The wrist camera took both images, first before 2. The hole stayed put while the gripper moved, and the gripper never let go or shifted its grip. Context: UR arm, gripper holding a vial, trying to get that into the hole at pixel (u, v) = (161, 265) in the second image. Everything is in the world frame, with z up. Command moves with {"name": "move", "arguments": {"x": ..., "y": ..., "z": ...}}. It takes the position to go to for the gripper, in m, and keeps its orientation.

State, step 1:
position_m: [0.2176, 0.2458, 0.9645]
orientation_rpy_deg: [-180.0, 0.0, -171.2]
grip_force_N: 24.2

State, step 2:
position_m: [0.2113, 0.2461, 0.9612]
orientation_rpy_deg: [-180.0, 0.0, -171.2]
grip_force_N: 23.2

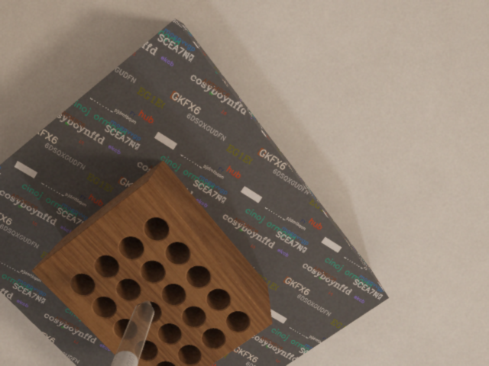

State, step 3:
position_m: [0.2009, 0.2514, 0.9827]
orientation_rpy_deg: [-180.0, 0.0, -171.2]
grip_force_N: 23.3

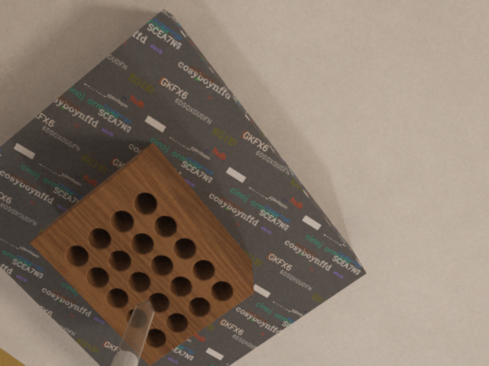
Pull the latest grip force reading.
23.3 N
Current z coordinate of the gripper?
0.9827
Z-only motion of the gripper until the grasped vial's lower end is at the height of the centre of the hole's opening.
{"name": "move", "arguments": {"x": 0.2009, "y": 0.2514, "z": 0.9436}}
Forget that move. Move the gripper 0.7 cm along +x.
{"name": "move", "arguments": {"x": 0.2079, "y": 0.2514, "z": 0.9827}}
